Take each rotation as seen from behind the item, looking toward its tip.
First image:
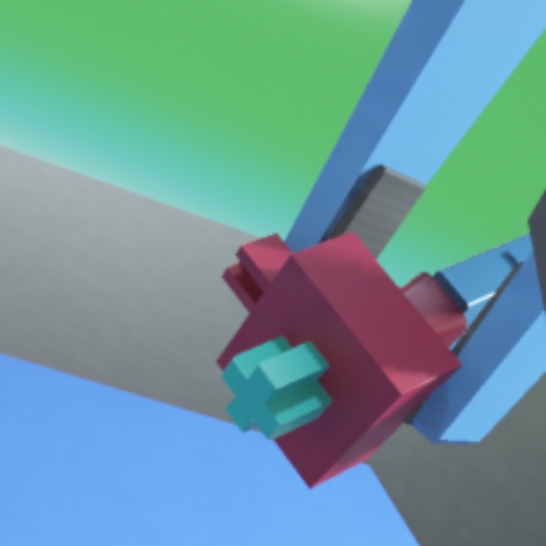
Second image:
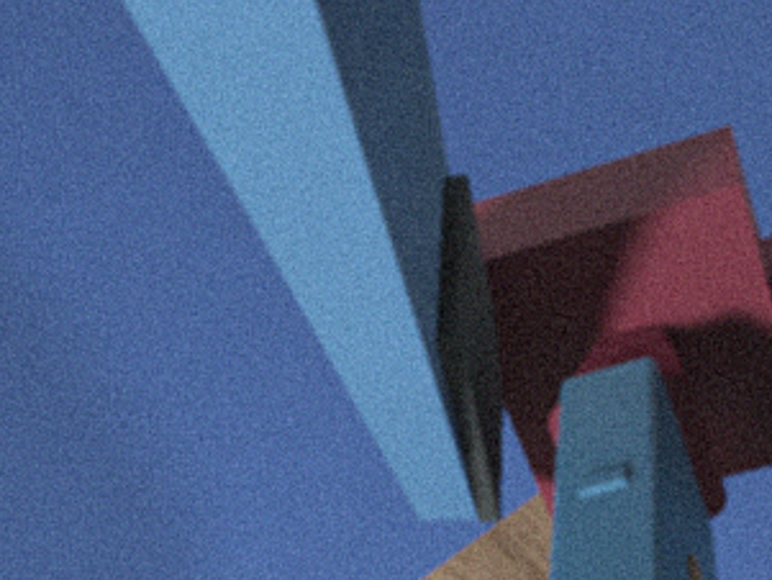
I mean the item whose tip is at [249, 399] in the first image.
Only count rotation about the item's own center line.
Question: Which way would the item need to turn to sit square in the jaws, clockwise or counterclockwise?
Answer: Clockwise
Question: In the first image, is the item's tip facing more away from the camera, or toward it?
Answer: Toward
